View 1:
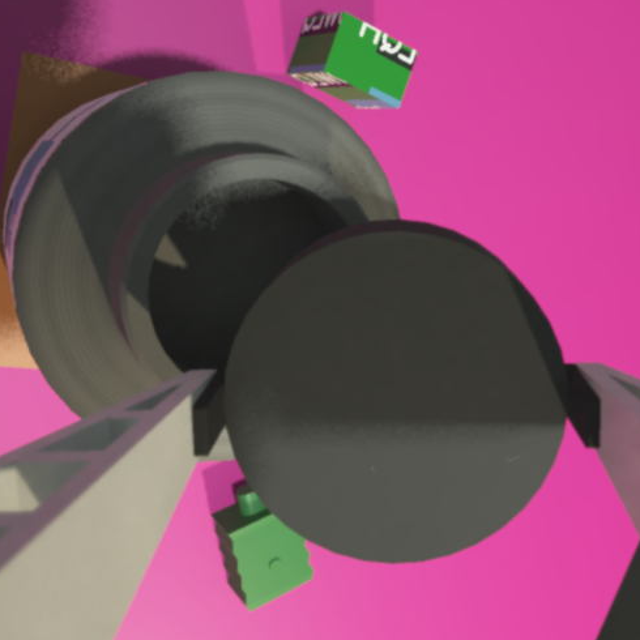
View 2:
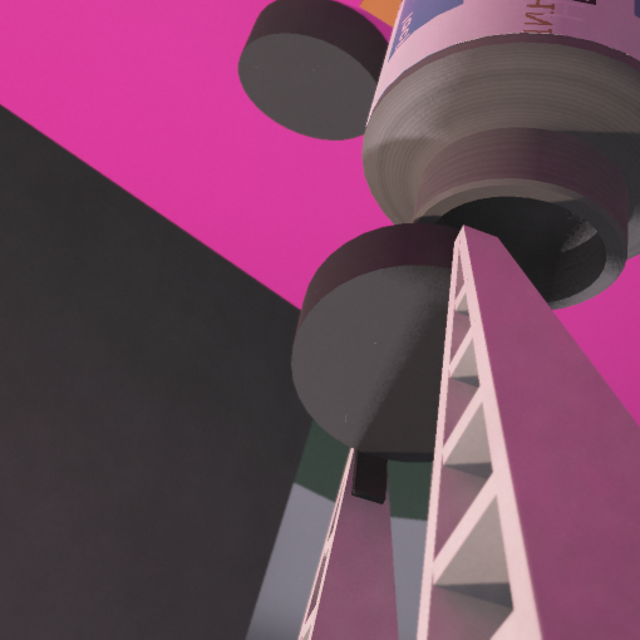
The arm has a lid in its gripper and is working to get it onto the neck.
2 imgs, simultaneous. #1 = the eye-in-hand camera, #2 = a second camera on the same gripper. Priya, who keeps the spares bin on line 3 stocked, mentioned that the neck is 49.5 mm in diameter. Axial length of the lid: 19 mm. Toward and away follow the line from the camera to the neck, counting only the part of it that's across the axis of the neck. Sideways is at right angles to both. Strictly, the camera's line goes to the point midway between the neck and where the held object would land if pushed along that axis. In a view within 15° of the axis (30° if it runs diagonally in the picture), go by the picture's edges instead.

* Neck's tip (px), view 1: [262, 290]
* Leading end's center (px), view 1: [396, 370]
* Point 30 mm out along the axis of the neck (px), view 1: [320, 322]
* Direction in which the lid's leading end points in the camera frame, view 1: [-0.02, -0.15, 0.99]
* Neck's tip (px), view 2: [514, 255]
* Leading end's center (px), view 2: [415, 324]
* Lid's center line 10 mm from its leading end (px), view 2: [415, 349]
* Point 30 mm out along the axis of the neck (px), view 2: [500, 369]
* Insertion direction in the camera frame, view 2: [0.20, -0.83, 0.52]
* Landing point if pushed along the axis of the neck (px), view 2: [425, 277]
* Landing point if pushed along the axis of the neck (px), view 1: [365, 352]
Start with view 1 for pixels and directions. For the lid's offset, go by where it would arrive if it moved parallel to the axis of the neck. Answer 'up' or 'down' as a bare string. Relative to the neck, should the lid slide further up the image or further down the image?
up
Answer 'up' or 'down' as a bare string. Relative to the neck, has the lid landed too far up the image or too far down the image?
down
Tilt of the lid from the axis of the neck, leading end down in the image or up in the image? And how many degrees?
14° up
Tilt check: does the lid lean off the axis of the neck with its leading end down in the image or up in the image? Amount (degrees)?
14° up
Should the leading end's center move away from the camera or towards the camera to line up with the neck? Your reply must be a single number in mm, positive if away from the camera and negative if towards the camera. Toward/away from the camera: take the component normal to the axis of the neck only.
-24.8
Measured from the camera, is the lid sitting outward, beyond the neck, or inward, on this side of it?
Outward
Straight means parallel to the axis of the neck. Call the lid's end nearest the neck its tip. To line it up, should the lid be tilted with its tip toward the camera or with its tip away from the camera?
Tilt it 22° with its tip toward the camera.
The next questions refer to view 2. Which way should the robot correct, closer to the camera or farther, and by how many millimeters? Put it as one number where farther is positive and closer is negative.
-14.6 mm
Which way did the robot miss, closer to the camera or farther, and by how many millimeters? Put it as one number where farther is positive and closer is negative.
+14.6 mm
